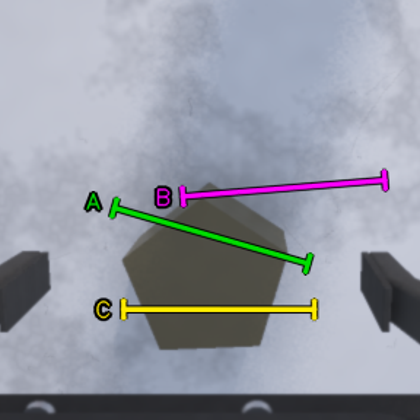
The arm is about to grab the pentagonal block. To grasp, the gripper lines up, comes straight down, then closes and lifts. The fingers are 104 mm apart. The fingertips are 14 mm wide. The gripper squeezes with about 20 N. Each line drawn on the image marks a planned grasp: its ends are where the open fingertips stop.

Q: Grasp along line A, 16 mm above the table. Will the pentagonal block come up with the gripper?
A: Yes
